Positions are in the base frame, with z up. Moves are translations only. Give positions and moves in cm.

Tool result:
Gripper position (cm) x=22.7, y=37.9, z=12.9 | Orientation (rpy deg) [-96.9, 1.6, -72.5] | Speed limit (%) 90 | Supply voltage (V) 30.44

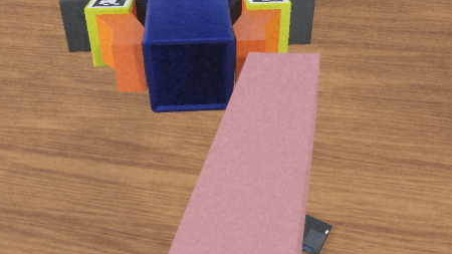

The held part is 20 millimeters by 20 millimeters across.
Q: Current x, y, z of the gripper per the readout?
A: x=22.7, y=37.9, z=12.9
